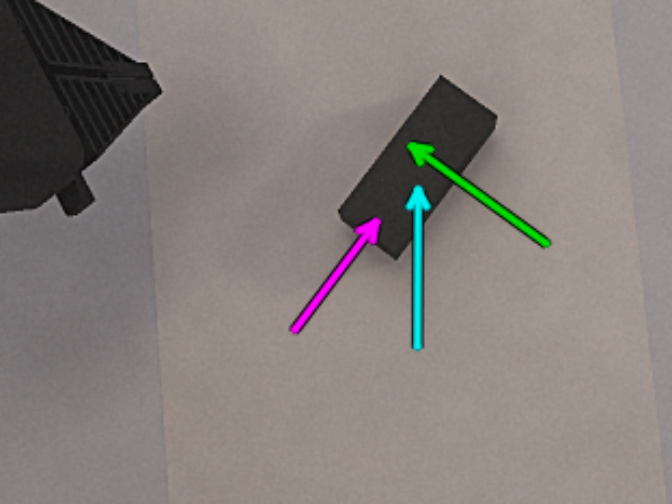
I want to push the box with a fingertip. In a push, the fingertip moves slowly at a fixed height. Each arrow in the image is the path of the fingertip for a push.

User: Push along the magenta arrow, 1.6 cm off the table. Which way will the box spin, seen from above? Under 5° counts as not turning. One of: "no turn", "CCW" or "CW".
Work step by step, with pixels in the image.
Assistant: The push goes from (294, 329) to (376, 222).
In the image, it goes mostly up.
The center of mass is at (418, 168).
The push's line passes through the center of mass.
Pushing up, through the center of mass, slides it with almost no turn.
Answer: no turn
